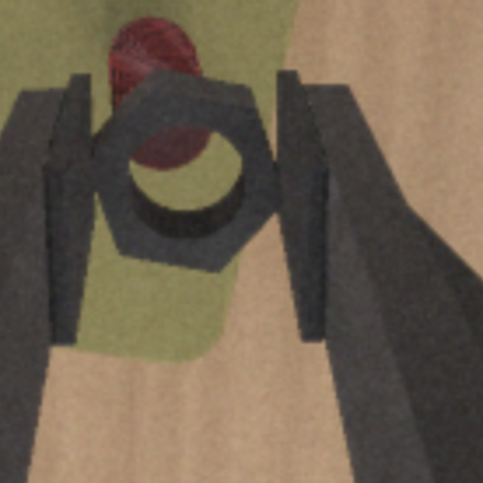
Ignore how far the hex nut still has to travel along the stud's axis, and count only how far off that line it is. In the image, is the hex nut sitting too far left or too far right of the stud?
Right
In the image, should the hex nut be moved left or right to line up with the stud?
Left
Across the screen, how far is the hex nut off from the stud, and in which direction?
1.4 mm to the right
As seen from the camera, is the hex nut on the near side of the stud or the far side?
far
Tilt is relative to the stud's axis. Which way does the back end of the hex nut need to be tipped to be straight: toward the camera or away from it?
The back end needs to be tipped away from the camera.
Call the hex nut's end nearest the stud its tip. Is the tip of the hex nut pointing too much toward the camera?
No
